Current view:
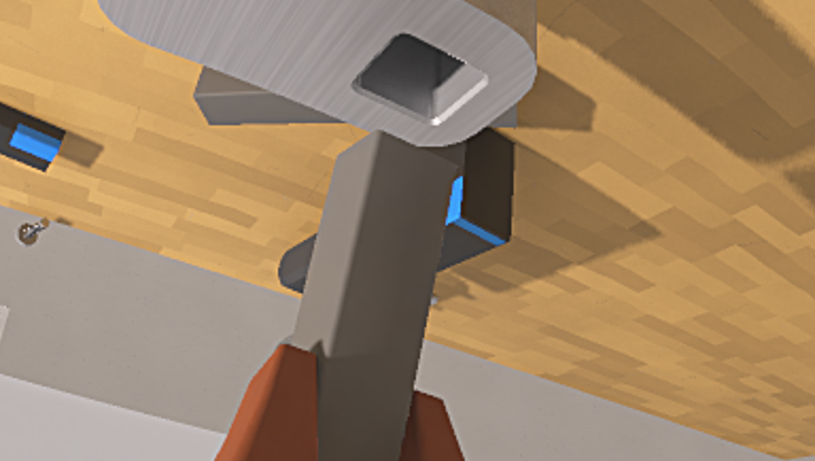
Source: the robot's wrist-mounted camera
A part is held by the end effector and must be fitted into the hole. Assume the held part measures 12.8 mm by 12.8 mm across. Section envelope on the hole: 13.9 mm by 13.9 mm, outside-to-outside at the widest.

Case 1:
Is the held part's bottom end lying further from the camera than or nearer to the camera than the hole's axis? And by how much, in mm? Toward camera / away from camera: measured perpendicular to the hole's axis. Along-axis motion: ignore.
further, 5 mm
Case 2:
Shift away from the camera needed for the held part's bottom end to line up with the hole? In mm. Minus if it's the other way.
-5
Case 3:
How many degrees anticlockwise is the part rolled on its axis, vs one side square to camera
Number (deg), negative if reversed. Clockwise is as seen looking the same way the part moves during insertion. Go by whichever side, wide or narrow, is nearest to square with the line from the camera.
-25
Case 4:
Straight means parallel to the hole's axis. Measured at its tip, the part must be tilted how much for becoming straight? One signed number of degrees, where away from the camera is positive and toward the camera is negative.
+9°
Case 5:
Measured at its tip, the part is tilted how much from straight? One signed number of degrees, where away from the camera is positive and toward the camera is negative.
-9°
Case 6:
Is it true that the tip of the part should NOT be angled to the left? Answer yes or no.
no
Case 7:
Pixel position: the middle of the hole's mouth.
(418, 82)
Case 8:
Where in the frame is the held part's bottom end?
(395, 160)
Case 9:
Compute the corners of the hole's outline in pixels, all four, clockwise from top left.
(401, 33), (488, 78), (433, 124), (352, 87)
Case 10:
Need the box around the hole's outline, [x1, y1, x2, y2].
[352, 33, 488, 124]
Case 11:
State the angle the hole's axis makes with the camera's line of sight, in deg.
49°
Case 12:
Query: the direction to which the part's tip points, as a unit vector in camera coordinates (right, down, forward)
[0.21, -0.96, 0.16]
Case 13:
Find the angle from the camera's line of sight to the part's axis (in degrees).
65°
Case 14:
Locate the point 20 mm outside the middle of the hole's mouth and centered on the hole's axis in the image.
(402, 200)
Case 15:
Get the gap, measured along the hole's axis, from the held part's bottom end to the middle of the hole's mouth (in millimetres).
11 mm
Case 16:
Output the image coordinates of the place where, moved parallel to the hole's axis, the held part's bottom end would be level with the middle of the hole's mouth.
(403, 100)
